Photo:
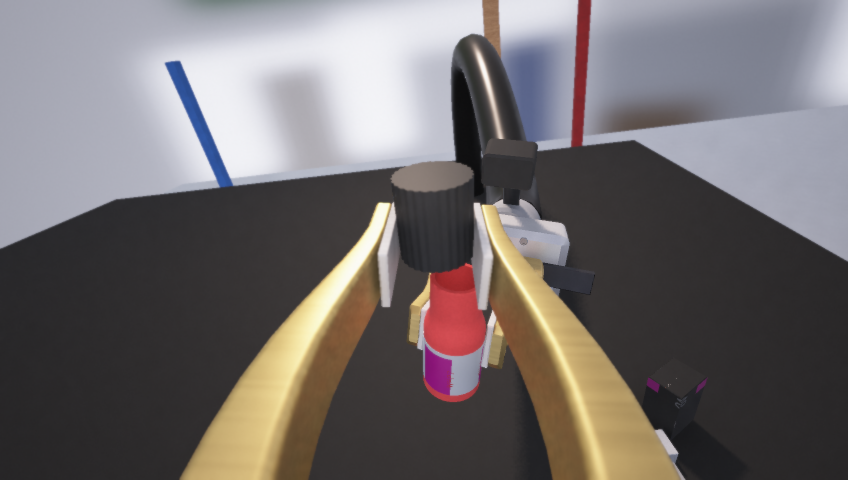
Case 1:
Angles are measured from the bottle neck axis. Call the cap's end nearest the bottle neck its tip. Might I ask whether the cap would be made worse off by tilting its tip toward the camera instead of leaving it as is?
No

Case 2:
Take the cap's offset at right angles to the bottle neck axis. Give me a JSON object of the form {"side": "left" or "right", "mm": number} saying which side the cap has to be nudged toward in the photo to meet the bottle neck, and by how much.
{"side": "right", "mm": 7.2}

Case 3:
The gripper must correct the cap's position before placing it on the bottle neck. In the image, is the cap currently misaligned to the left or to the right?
To the left

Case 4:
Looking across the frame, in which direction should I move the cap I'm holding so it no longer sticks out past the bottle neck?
To the right.

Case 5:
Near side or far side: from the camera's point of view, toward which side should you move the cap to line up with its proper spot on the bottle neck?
Near side

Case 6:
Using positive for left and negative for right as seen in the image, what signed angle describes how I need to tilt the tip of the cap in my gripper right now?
5°
